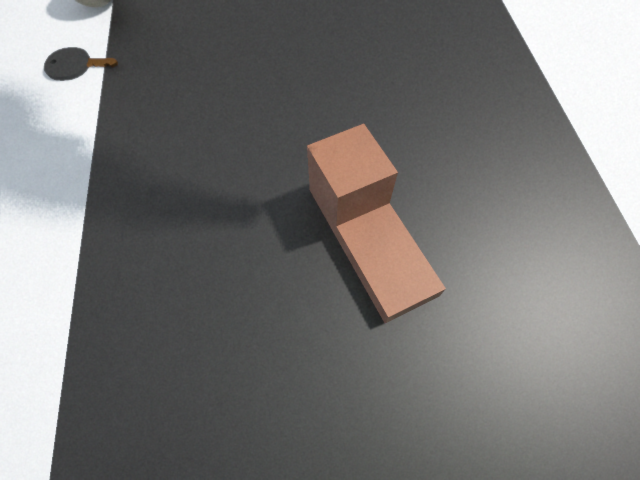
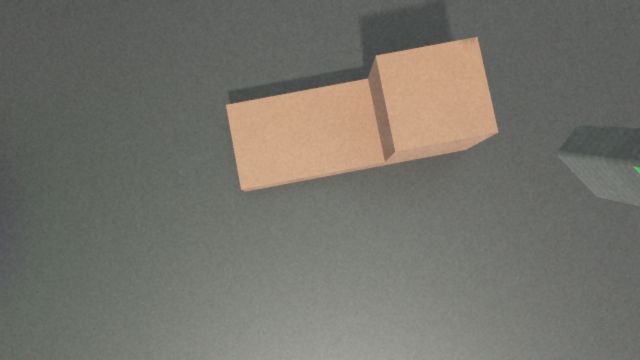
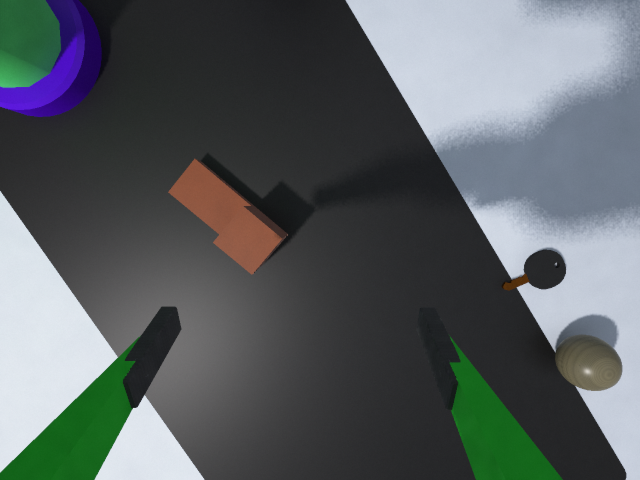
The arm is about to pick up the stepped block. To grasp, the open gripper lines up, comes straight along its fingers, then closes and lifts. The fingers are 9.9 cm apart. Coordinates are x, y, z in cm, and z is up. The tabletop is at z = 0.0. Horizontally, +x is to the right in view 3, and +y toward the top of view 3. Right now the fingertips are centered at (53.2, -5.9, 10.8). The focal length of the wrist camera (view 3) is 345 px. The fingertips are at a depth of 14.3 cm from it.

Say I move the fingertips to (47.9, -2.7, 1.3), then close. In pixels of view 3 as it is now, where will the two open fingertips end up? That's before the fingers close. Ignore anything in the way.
(157, 228) and (302, 228)

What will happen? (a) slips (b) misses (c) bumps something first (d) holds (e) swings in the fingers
d

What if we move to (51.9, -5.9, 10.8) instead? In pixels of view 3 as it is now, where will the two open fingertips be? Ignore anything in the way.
(148, 317) and (385, 318)

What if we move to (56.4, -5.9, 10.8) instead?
(257, 318) and (495, 319)

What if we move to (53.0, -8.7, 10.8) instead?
(177, 382) and (411, 383)

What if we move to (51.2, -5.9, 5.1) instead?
(185, 286) and (354, 287)
